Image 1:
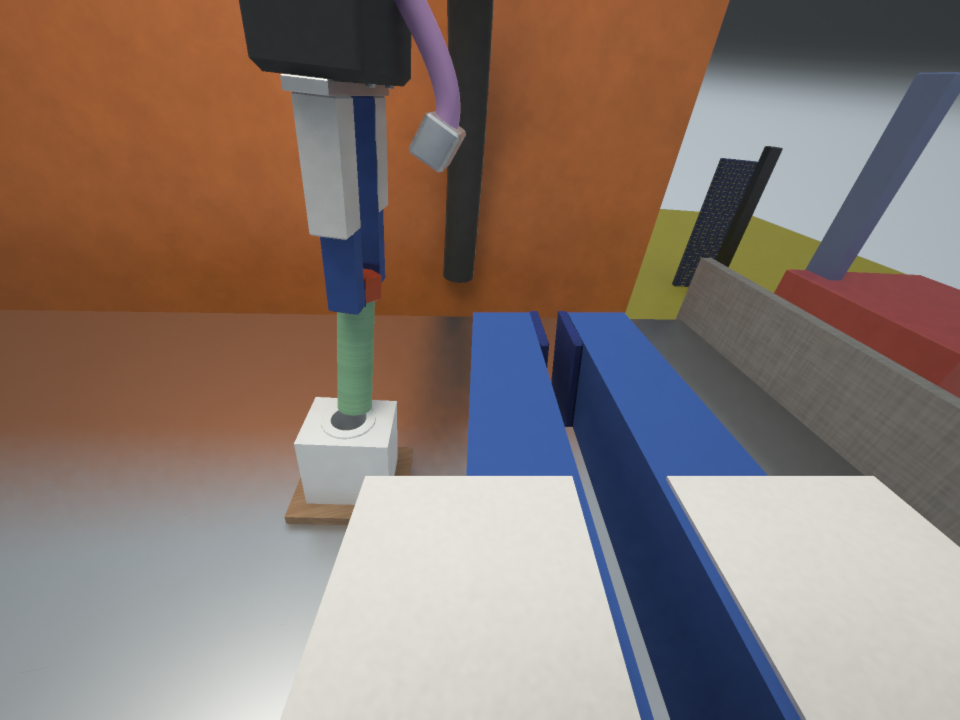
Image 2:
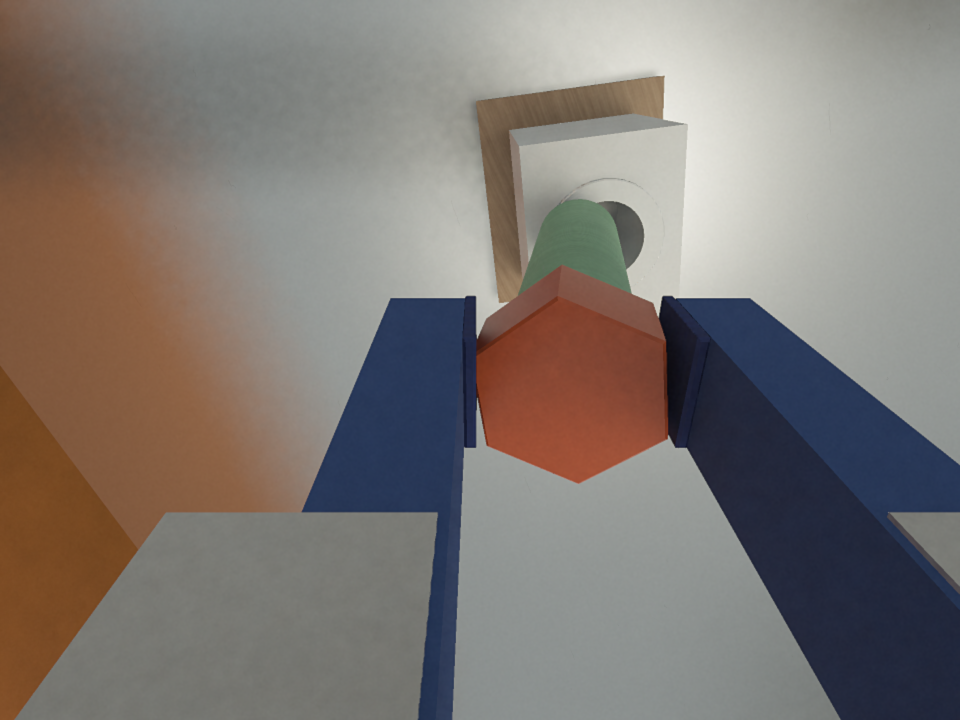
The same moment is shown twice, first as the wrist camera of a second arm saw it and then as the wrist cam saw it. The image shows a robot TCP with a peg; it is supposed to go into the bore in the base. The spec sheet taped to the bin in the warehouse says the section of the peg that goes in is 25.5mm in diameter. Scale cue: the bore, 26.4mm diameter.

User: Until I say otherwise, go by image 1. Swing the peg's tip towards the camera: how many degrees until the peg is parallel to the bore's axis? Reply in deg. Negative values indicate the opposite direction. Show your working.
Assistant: Tip at (354, 406)
50 mm back along its center line: (355, 347)
If it were straight, that would be at (350, 353)
The difference has a component of 5.7 px away from the camera
At about 0.74 px/mm, that's 5.7 / 0.74 = 7.7 mm
Its tail end leans asin(7.7 / 50) = 9° that way, so its tip points towards the camera
Answer: -9

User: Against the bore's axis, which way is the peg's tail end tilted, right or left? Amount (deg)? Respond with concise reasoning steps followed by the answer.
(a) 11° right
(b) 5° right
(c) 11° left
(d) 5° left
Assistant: Tip at (354, 406)
50 mm back along its center line: (355, 347)
If it were straight, that would be at (350, 353)
The difference has a component of 6.0 px right
At about 1.45 px/mm, that's 6.0 / 1.45 = 4.1 mm
Its tail end leans asin(4.1 / 50) = 5° that way, so its tip points left
Answer: b

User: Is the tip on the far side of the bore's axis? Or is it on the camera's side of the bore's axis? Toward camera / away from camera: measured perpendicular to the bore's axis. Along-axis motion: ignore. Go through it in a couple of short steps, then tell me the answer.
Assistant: Image 1: tip at (354, 406), bore at (348, 418)
Image 2: tip at (577, 238), bore at (604, 240)
Let g be the gap along the axis, d the offset away from image 1's camera, and s the offset to the right in image 1
s ≈ 5.4 mm
In image 1 it looks 8.4 mm out along the axis: 0.75 g + 0.66 d - 0.01 s = 8.4
In image 2 it looks -6.3 mm across the axis (right is positive): -0.94 d + 0.33 s = -6.3
Solving: g = 3.7 mm, d = 8.6 mm
Answer: Far side

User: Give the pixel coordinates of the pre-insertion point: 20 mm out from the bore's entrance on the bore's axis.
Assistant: (346, 398)

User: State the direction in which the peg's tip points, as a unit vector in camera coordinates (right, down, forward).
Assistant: [-0.13, 0.91, 0.40]

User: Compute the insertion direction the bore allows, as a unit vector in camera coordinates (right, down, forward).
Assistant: [-0.10, 0.83, 0.55]

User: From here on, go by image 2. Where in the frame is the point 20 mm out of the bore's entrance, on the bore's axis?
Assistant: (618, 258)

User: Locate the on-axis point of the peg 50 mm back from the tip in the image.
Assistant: (574, 286)

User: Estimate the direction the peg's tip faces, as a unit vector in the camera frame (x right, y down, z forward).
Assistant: [0.17, -0.44, 0.88]

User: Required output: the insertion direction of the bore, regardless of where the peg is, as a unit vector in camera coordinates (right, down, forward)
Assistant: [0.00, -0.46, 0.89]

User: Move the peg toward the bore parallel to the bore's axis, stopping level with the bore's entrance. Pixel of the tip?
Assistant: (575, 236)

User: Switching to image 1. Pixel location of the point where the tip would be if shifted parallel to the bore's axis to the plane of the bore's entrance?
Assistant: (355, 410)
